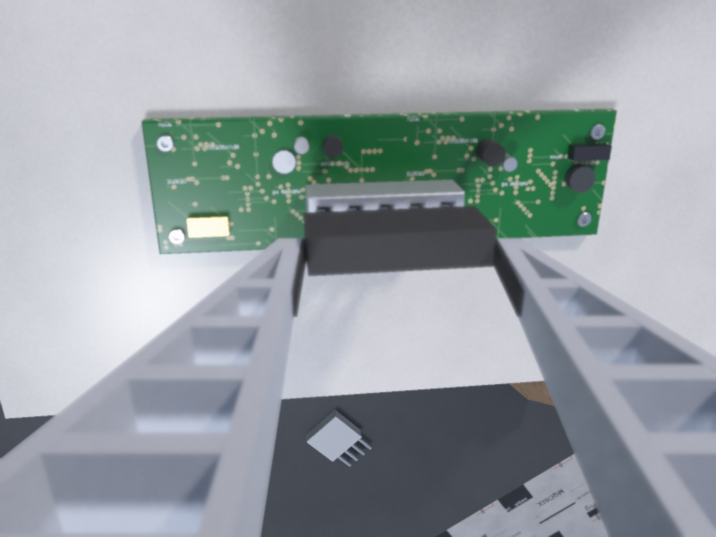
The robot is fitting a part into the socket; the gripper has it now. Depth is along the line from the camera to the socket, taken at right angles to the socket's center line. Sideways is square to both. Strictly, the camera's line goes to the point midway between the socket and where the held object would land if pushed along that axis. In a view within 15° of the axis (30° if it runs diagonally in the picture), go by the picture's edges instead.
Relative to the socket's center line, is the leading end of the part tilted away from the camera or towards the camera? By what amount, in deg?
0.4° towards

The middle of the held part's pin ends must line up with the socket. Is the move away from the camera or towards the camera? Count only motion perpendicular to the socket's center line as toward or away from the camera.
Away

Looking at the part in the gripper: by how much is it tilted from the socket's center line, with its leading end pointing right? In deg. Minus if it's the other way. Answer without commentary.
-0.1

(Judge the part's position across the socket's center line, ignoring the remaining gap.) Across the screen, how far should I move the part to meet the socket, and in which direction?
1.1 mm to the right

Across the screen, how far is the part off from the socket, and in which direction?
1.1 mm to the left

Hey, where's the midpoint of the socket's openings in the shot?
(386, 211)

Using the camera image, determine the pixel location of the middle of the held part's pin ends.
(382, 211)

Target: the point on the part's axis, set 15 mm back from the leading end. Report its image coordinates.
(392, 231)

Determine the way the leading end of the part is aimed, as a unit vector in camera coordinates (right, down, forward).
[-0.12, -0.39, 0.91]

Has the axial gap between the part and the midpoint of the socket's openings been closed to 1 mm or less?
Yes

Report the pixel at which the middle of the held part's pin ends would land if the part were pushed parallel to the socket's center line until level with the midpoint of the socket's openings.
(382, 211)

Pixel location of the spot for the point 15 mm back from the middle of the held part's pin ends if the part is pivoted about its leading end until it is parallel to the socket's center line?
(392, 231)
